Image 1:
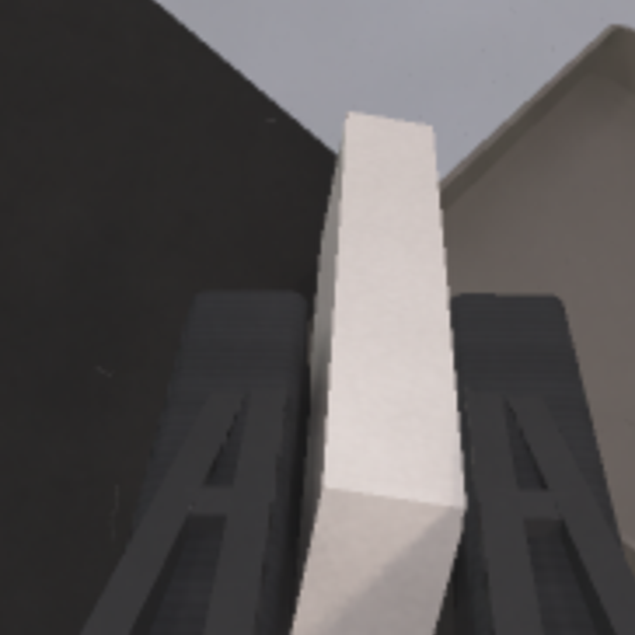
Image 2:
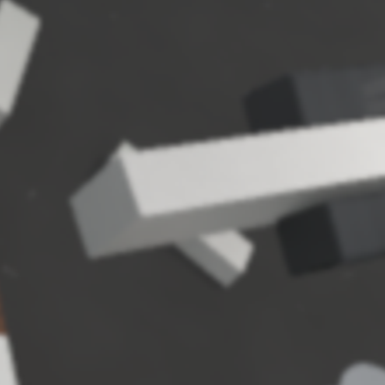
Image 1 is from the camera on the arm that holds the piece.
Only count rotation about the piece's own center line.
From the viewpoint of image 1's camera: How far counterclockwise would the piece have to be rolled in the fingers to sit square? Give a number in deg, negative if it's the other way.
10

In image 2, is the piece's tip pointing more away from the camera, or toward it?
Toward

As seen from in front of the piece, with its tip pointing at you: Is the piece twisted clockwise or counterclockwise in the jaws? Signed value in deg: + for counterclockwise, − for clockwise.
10

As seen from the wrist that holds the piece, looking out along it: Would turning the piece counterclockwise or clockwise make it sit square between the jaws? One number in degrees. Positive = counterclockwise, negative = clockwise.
10
